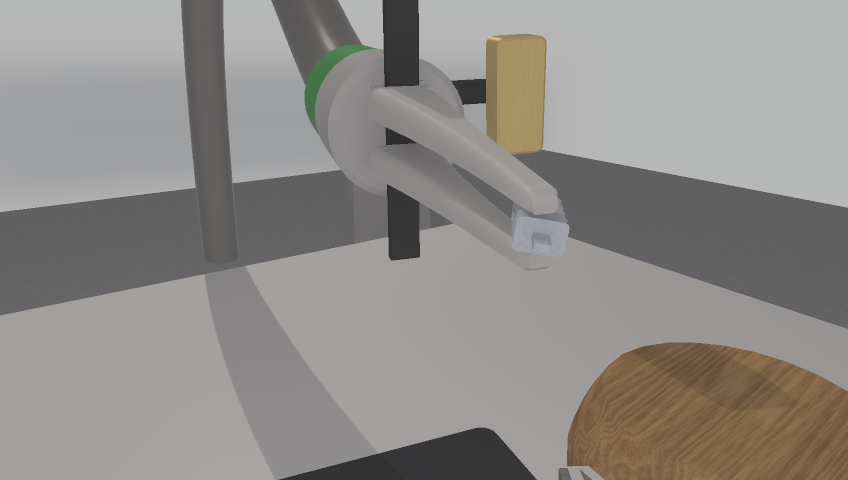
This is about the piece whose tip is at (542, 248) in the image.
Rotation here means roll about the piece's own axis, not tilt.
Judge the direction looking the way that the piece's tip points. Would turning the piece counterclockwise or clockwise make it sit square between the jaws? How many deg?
clockwise, 7°

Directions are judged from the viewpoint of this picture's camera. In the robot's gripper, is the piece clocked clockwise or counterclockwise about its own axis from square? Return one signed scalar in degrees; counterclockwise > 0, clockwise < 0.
-7
